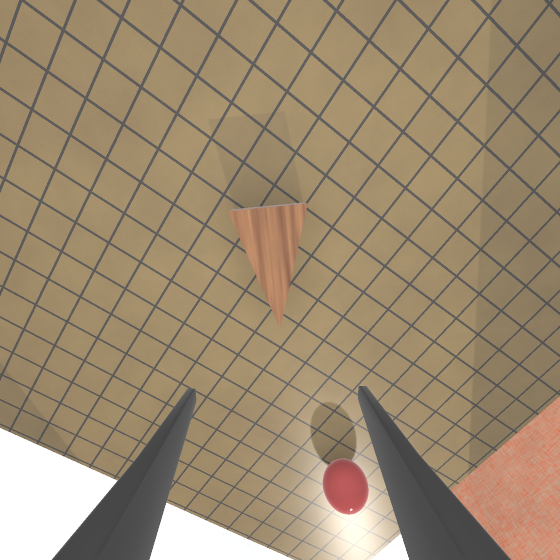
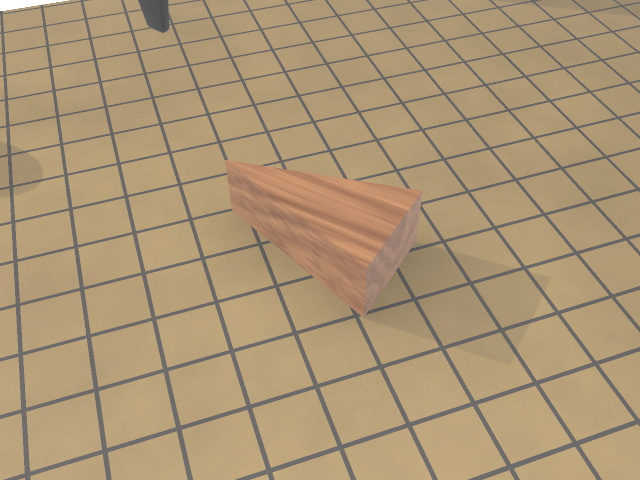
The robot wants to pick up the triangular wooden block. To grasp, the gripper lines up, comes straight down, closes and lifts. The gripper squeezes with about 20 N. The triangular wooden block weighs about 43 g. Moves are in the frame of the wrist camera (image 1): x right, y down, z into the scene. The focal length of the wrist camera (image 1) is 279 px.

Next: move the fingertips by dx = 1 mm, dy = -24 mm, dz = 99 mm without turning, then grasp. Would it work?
Yes

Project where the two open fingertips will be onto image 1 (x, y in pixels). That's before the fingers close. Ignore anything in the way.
[234, 311] and [323, 310]

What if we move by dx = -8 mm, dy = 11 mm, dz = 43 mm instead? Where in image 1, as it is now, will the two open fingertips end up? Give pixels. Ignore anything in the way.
[204, 382] and [323, 380]

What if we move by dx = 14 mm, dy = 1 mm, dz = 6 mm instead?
[230, 390] and [384, 387]

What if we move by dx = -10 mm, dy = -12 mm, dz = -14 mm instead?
[160, 377] and [343, 374]

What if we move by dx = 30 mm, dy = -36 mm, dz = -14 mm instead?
[264, 315] and [446, 313]

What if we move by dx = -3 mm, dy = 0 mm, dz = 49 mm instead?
[214, 361] and [329, 359]

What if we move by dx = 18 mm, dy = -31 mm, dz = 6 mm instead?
[240, 321] and [394, 319]
